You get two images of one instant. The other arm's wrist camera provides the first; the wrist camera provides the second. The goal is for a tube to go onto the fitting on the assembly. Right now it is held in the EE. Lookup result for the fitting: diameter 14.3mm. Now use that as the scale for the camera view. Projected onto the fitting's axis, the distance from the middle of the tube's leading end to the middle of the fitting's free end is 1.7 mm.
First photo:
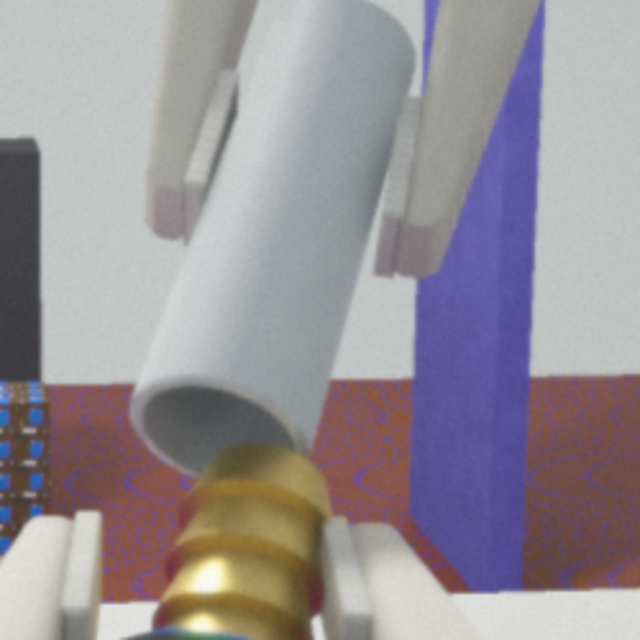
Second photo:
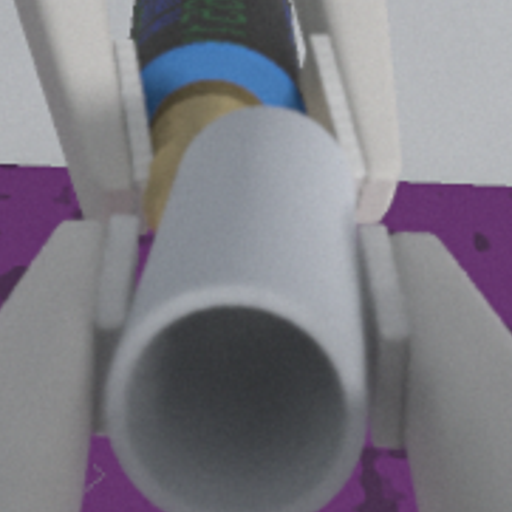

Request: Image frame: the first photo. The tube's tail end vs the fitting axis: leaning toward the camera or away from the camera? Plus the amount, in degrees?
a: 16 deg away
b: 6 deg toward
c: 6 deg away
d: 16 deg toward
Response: b
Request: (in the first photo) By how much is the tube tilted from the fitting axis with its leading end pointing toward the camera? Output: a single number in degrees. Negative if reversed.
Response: -6
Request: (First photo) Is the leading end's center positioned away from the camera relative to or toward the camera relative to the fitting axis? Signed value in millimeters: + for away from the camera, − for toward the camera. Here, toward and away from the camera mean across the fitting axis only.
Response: -2.9
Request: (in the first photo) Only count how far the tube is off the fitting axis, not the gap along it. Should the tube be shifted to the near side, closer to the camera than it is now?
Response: No
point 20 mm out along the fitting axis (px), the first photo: (299, 330)
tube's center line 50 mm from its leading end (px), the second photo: (238, 384)
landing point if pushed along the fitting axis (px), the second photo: (264, 185)
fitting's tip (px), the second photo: (211, 216)
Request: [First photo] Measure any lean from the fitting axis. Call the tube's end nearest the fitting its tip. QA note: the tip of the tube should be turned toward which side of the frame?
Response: Right
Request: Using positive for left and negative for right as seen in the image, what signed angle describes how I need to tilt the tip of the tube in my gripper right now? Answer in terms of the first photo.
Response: -3°
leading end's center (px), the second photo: (264, 192)
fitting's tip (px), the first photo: (266, 482)
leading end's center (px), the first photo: (217, 435)
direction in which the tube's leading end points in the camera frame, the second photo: [0.12, -0.16, 0.98]
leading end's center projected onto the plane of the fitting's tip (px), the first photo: (214, 450)
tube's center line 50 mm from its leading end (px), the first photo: (332, 81)
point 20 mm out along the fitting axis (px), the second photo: (210, 300)
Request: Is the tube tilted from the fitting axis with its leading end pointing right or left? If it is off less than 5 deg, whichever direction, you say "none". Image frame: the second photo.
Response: none
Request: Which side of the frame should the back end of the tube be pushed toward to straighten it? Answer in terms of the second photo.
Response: Right
